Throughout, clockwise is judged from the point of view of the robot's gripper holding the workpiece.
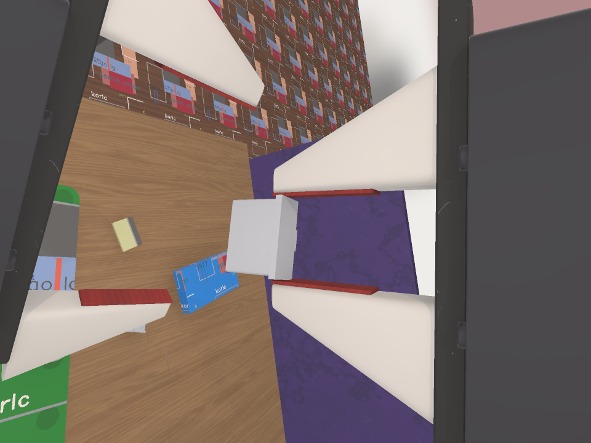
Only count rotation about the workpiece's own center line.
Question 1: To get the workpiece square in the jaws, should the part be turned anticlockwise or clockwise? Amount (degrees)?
anticlockwise, 8°

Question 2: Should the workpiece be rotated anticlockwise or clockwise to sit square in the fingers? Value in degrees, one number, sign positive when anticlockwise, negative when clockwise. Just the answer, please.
+8
